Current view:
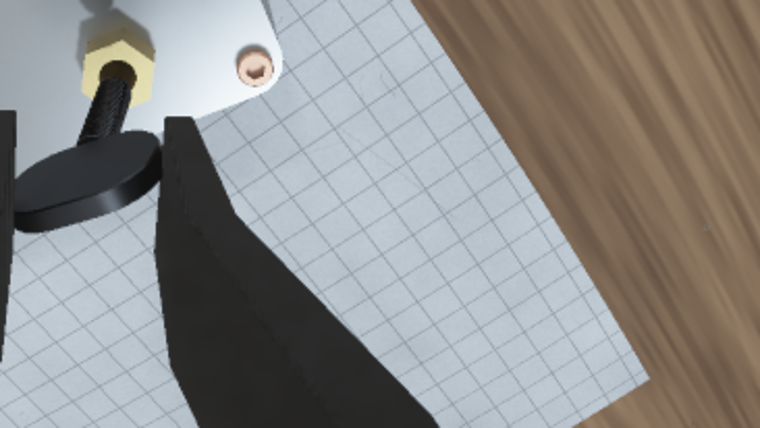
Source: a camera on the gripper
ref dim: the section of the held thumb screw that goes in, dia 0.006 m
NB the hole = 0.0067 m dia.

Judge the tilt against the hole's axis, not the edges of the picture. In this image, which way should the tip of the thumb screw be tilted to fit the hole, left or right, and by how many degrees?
Left, 5 degrees
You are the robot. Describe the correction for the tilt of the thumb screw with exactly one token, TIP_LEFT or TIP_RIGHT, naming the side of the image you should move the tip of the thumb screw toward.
TIP_LEFT
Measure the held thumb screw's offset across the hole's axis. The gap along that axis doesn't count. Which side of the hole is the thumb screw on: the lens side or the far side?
the lens side
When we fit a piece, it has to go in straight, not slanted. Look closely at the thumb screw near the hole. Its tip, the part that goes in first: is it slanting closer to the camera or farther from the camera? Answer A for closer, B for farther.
A
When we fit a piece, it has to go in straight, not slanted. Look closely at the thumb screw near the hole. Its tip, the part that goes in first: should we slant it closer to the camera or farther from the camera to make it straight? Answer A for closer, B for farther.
B
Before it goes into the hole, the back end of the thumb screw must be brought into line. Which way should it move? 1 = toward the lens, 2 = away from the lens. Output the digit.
1
